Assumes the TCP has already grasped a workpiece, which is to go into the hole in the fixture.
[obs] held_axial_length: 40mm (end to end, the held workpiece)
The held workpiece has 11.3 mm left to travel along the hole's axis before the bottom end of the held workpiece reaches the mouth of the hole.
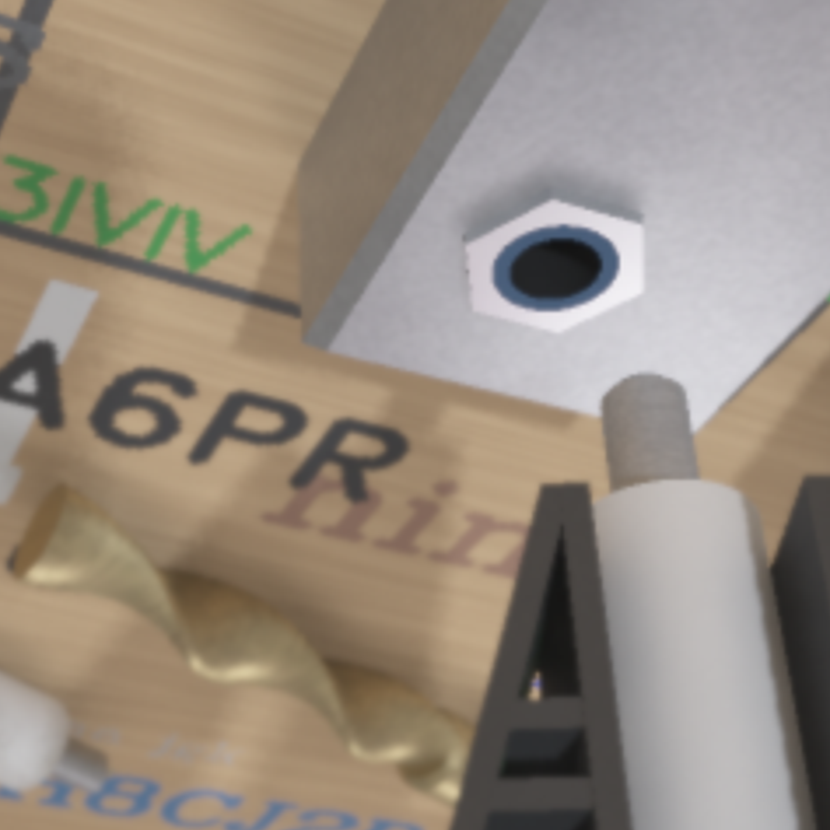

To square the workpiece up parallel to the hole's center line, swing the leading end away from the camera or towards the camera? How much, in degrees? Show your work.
Leading end at (641, 391)
30 mm back along its center line: (703, 823)
If it were straight, that would be at (702, 824)
The difference has a component of 1.6 px towards the camera
At about 7.15 px/mm, that's 1.6 / 7.15 = 0.2 mm
Its rear end leans asin(0.2 / 30) = 0° that way
So: 0°
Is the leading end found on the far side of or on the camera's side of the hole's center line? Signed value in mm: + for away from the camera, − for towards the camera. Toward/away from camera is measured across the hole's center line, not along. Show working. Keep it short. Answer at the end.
Leading end at (641, 391), hole at (555, 269)
Gap along the axis ≈ 11.3 mm
Pushed straight in, it lands at (622, 257)
Its miss has a component of 1.1 px towards the camera
Scale that way ≈ 9.85 px/mm
Offset = 1.1 / 9.85 = 0.1 mm
So: -0.1
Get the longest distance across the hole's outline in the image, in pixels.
94 px
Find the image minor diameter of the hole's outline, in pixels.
61 px
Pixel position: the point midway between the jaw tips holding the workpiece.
(674, 558)
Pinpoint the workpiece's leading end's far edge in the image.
(643, 409)
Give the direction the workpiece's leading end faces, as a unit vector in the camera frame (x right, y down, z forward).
[-0.02, -0.86, 0.52]
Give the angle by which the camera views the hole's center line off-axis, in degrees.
49°
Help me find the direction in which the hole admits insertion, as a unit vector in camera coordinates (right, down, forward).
[-0.02, -0.86, 0.51]
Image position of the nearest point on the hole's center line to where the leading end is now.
(570, 403)
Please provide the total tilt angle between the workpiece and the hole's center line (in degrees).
0°
